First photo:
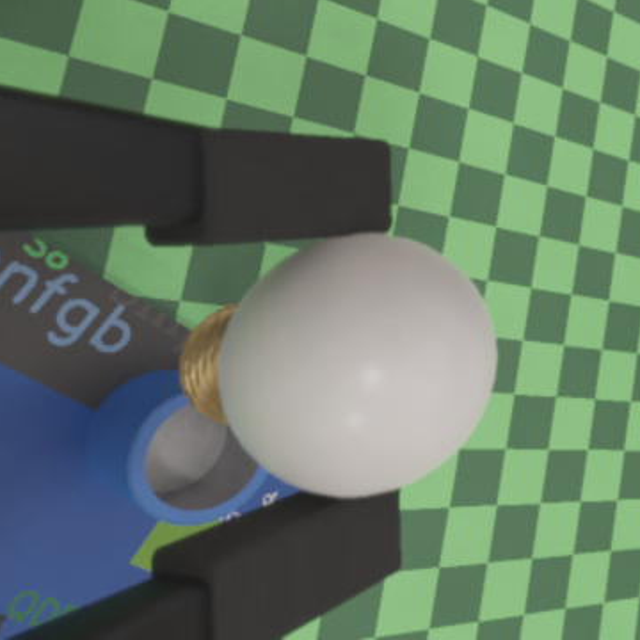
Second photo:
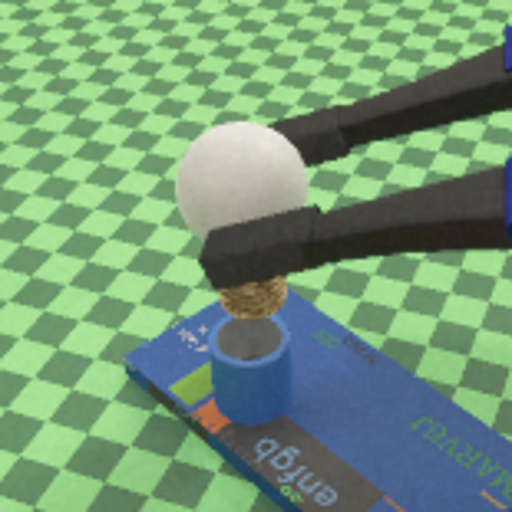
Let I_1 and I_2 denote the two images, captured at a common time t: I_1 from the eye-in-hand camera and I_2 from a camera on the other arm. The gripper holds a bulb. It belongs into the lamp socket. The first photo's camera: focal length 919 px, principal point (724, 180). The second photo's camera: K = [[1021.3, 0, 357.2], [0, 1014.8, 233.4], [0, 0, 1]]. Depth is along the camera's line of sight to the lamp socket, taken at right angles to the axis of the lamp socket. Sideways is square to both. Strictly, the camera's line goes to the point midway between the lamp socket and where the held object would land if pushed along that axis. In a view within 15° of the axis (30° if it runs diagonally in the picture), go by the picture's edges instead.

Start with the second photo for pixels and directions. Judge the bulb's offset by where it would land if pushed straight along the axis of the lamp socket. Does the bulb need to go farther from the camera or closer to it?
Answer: Farther from the camera, by 16.8 mm.
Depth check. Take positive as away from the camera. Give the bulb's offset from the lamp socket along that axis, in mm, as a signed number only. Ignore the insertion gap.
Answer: -16.8
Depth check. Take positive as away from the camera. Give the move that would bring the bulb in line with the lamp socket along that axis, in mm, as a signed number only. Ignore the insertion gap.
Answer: +16.8
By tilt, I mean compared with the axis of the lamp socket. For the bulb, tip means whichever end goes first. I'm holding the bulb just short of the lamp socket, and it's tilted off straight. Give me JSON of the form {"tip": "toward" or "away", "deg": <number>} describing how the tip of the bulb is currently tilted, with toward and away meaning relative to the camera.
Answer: {"tip": "away", "deg": 6}
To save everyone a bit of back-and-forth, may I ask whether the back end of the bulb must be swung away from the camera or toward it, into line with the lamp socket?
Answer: Away
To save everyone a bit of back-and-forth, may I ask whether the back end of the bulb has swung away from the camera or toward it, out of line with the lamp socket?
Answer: Toward
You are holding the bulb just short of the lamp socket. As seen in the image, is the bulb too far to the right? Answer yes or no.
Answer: Yes
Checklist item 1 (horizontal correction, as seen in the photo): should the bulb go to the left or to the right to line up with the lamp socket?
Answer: Left
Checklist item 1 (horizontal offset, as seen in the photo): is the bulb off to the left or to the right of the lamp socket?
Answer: Right
